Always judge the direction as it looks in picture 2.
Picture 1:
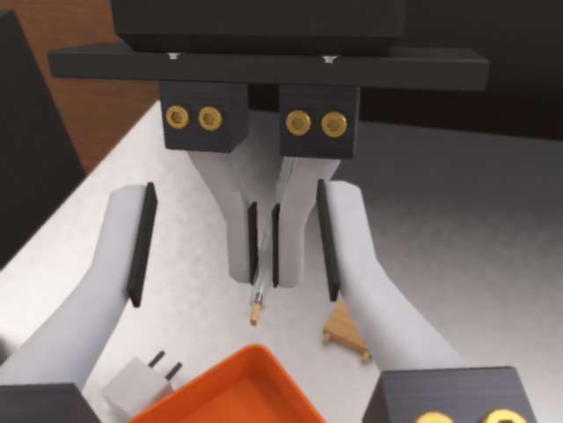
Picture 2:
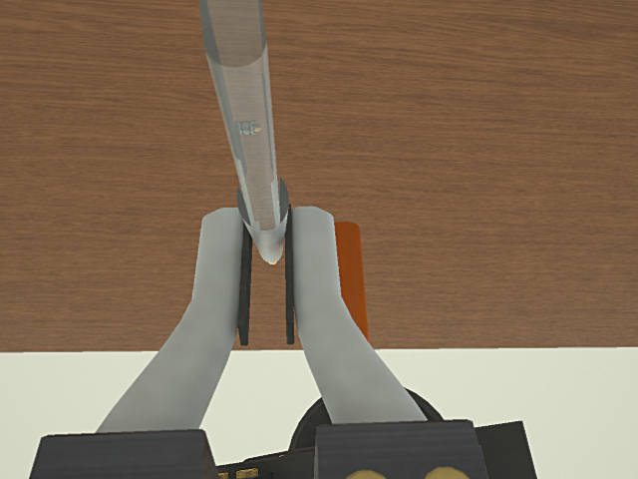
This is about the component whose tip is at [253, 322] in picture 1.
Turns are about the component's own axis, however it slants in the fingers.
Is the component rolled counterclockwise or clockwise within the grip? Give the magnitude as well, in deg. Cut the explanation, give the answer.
Counterclockwise, 6°
